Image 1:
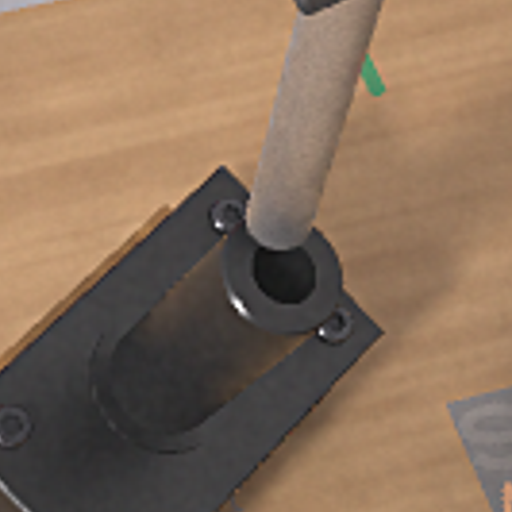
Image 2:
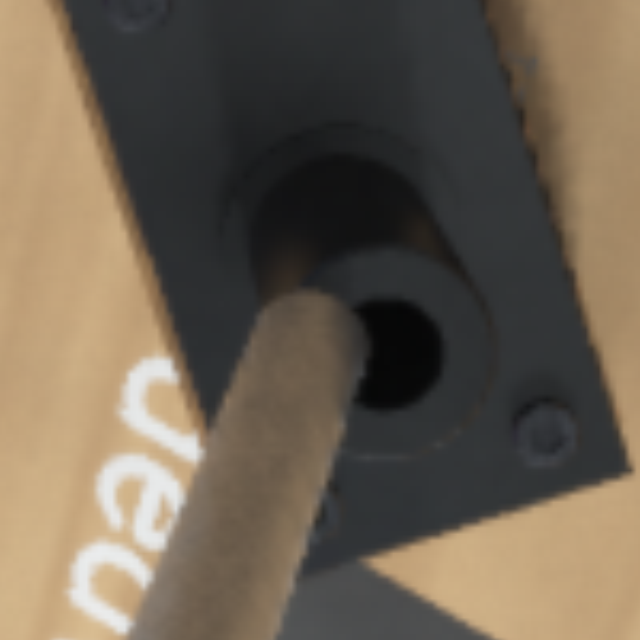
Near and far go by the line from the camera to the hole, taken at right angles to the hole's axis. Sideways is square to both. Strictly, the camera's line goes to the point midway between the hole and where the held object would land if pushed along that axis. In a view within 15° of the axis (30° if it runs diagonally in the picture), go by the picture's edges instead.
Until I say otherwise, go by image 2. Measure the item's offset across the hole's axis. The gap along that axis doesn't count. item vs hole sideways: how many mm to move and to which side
4.9 mm, right
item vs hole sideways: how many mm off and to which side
4.9 mm, left
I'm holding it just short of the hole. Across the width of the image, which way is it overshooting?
To the left.
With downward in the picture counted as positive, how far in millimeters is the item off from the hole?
-1.1 mm
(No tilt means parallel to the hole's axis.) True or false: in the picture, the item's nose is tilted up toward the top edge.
True
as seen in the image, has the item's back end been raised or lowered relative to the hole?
it's been lowered.
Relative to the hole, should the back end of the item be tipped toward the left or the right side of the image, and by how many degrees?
Toward the right side, 11.8 degrees
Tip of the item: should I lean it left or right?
Left.
